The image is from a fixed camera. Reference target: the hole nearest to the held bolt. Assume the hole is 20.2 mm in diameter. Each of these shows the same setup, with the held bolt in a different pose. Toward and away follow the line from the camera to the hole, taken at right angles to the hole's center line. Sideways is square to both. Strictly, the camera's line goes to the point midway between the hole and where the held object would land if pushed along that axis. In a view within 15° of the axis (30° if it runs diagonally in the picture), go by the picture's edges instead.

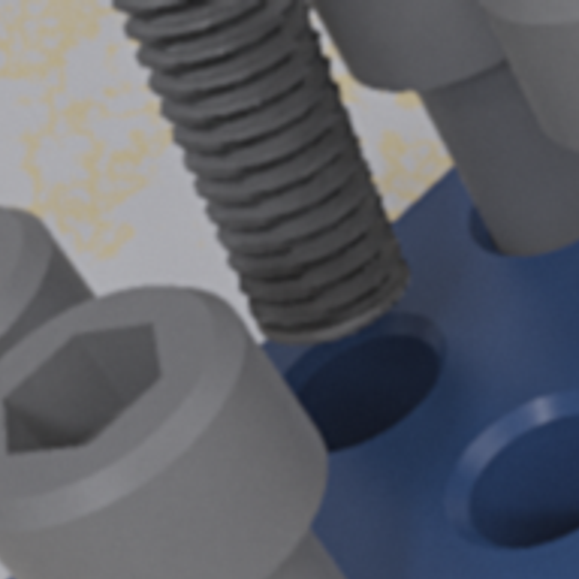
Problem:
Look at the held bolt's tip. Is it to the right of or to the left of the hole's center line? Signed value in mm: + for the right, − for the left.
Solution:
2.8
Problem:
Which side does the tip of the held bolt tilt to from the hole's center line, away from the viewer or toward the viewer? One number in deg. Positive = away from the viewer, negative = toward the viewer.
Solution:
-4

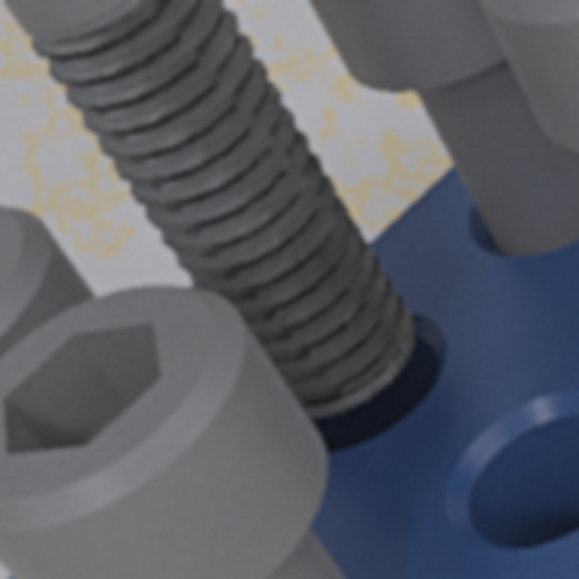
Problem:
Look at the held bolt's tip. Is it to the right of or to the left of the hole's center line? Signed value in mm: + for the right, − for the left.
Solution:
0.0
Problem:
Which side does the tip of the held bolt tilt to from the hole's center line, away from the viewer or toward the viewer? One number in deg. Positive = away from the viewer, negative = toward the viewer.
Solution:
0

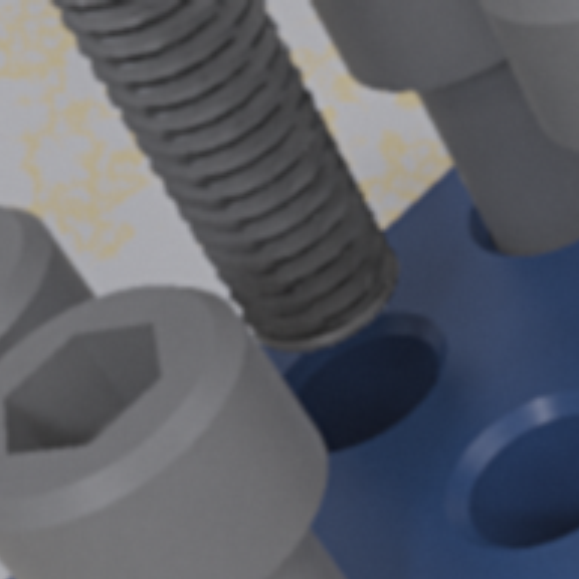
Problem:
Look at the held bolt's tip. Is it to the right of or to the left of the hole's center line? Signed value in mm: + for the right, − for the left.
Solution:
2.2
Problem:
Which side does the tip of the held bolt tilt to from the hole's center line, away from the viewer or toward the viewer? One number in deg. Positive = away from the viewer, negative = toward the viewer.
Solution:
3

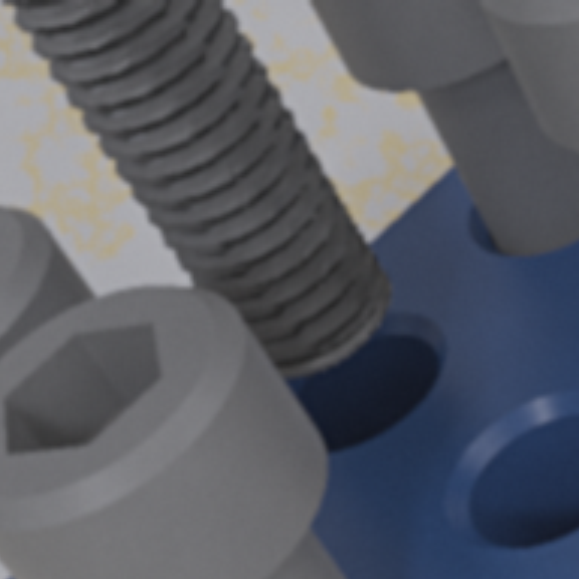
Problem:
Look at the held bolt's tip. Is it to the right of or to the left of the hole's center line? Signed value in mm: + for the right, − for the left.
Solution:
0.0
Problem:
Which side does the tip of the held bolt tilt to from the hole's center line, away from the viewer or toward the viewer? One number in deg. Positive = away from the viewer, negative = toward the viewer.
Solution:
0

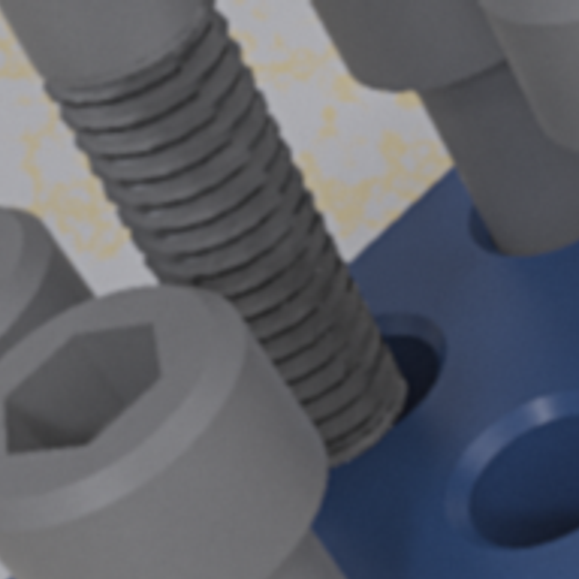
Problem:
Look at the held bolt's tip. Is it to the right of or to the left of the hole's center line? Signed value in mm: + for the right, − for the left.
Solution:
-4.8

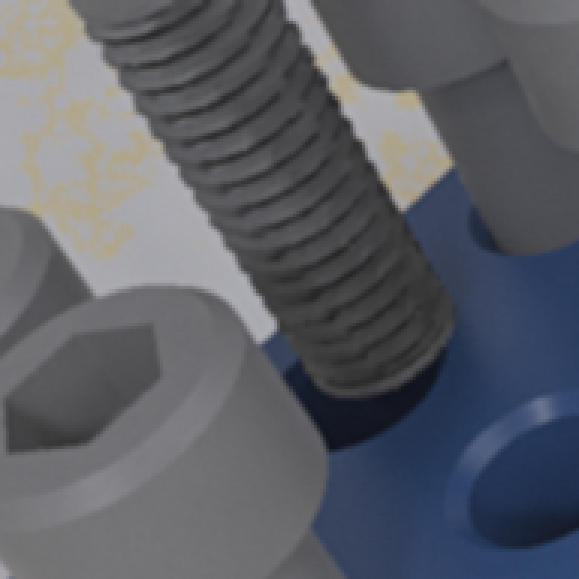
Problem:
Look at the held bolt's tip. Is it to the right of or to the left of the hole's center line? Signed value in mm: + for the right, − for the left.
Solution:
5.3
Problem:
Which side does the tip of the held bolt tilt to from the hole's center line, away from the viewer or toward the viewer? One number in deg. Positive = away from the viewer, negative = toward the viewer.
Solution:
0

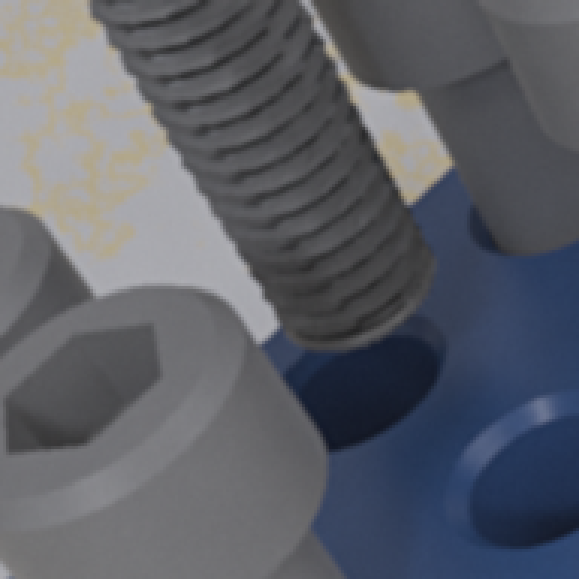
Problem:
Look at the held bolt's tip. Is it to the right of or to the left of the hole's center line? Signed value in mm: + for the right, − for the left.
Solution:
5.8
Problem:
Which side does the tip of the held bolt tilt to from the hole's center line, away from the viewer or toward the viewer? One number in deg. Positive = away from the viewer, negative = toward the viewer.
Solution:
3

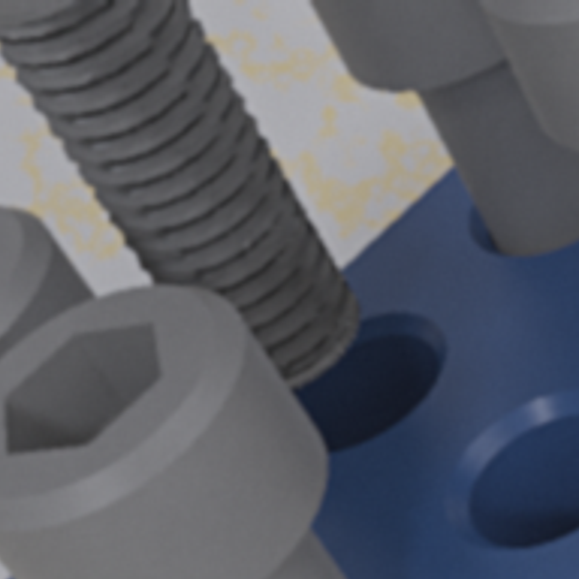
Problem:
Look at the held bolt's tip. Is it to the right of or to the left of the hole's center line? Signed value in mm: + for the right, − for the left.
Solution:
-4.3
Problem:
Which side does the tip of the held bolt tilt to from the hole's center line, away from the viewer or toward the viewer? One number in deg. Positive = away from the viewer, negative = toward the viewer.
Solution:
3
